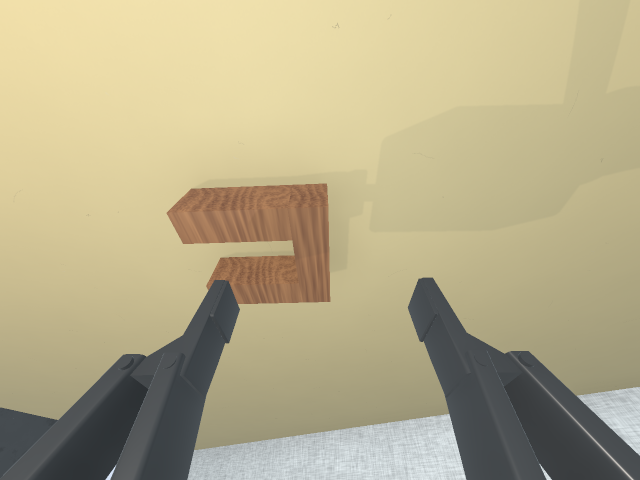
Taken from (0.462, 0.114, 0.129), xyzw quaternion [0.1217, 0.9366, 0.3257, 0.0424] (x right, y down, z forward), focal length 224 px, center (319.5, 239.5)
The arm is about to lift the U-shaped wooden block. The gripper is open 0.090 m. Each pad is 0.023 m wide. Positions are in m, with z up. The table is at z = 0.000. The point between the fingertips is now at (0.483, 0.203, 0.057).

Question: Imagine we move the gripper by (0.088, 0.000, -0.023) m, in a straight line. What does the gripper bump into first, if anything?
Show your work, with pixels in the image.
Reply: Path of the gripper's tip: (323, 294) to (192, 287)
Height above the table: 0.057 m to 0.034 m
Nothing is in the way.
Answer: Nothing

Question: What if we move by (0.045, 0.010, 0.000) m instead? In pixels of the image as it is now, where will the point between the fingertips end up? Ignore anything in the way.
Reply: (251, 318)

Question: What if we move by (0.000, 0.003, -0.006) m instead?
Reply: (324, 289)

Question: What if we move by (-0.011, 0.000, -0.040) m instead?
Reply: (339, 241)

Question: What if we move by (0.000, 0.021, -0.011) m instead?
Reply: (331, 300)
